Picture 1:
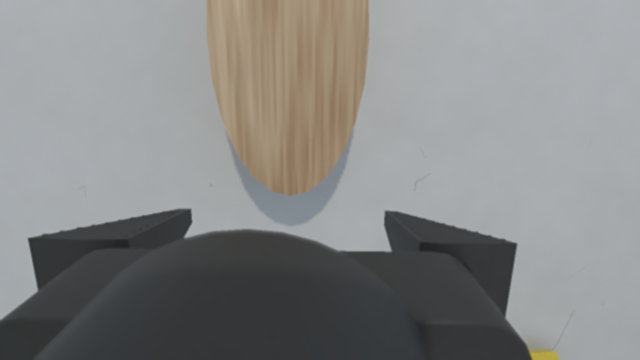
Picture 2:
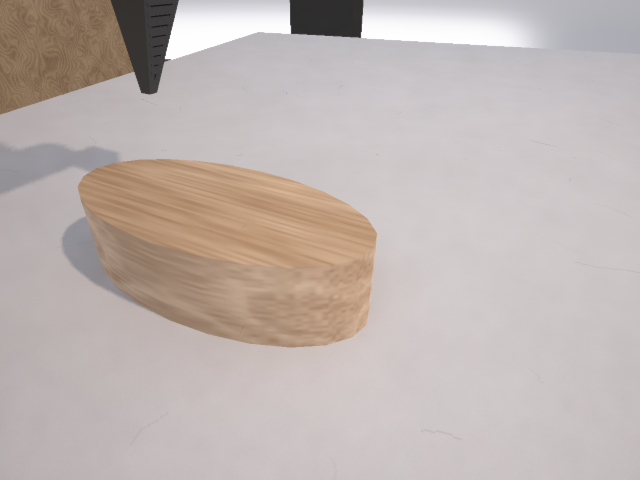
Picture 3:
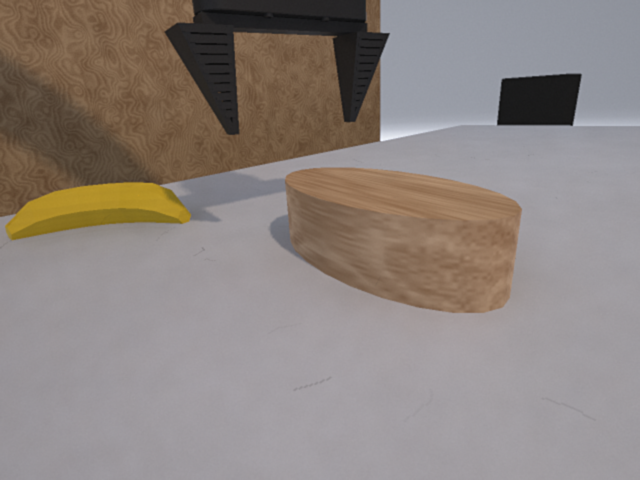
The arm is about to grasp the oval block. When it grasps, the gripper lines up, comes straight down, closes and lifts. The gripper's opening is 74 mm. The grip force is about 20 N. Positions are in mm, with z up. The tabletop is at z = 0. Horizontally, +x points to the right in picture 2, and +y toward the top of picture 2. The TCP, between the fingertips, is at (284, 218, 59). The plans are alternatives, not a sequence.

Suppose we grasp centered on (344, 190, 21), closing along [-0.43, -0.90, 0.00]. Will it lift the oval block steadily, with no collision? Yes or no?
Yes

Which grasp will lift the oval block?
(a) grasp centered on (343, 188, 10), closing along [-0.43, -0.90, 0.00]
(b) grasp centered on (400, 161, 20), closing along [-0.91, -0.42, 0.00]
(a)

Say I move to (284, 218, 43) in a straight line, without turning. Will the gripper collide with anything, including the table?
No.

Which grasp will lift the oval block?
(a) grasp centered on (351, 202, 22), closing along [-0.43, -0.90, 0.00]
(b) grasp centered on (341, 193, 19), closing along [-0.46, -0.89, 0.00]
(b)

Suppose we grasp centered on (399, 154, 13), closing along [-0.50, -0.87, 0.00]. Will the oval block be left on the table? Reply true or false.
true

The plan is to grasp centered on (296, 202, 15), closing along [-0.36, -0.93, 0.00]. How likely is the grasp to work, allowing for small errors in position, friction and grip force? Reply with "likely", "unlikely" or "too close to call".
too close to call
